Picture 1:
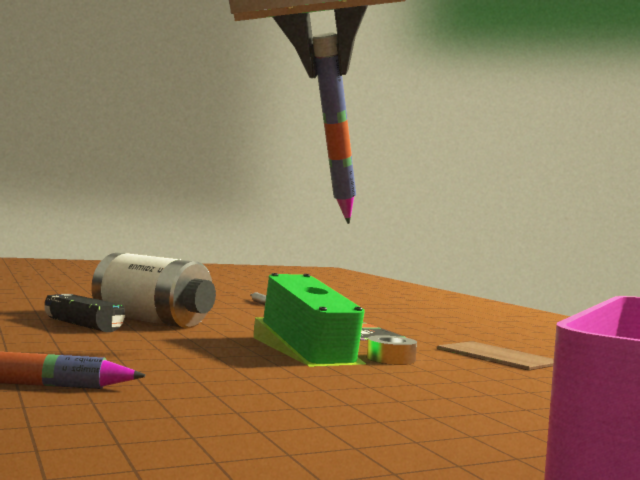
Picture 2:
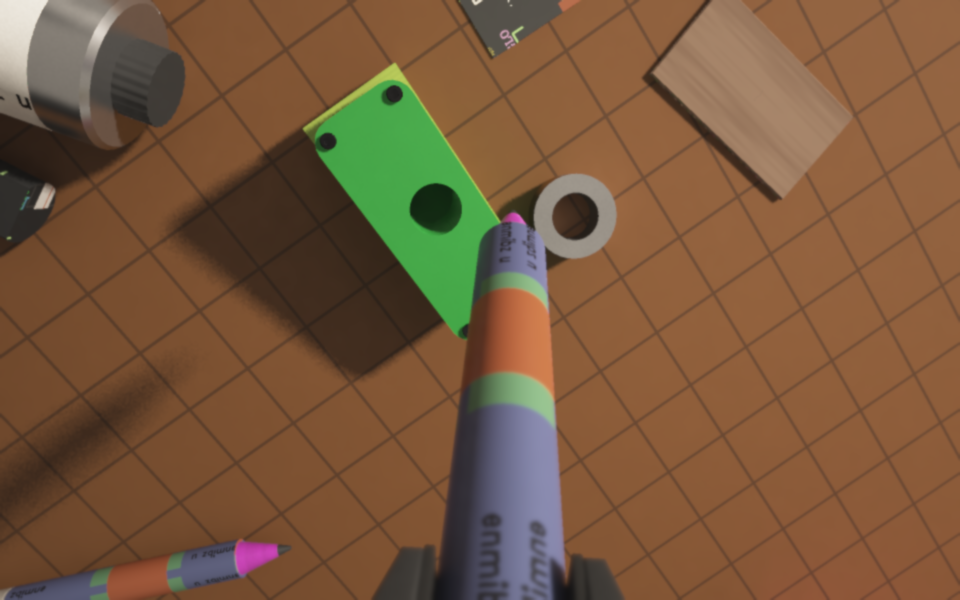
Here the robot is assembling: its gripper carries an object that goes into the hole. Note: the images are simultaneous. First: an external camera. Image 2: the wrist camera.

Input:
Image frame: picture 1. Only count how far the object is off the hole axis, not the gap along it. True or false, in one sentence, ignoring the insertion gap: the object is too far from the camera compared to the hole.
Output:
True, it is too far from the camera.

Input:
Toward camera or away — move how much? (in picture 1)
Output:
6.4 mm toward the camera.

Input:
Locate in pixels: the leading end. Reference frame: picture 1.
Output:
(348, 223)

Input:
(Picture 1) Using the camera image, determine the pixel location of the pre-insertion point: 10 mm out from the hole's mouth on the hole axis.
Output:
(317, 277)

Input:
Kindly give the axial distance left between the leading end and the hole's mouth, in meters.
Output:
0.0518

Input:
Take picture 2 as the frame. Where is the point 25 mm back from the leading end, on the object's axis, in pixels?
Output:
(511, 256)

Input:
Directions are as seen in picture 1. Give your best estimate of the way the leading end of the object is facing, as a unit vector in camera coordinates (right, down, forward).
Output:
[0.13, 0.91, 0.39]

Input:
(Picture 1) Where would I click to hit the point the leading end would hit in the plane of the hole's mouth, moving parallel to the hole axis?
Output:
(338, 291)

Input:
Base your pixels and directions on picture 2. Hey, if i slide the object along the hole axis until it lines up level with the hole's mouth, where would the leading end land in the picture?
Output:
(480, 186)

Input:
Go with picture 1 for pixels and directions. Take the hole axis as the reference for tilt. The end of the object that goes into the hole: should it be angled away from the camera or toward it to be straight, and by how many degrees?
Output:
Toward the camera, 14°

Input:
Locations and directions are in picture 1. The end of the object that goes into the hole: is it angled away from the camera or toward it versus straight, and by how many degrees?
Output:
Away from the camera, 14°

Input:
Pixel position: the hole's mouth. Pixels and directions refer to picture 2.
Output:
(436, 209)

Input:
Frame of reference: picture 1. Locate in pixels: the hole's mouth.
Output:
(315, 290)

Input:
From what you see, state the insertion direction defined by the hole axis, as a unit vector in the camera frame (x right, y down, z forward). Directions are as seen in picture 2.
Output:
[-0.19, -0.31, 0.93]

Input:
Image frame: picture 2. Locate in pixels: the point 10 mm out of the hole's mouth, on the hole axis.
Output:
(439, 214)

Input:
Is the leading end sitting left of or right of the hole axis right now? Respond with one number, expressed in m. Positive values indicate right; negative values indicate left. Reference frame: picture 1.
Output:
0.0167

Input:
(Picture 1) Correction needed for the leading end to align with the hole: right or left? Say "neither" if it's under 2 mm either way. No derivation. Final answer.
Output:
left

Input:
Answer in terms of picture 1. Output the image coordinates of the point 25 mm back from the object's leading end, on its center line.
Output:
(344, 191)

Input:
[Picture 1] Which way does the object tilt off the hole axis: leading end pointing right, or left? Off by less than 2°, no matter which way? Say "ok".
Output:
right

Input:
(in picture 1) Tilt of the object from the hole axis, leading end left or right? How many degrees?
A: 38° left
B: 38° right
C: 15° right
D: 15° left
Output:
C

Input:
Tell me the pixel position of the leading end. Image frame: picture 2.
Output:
(512, 212)
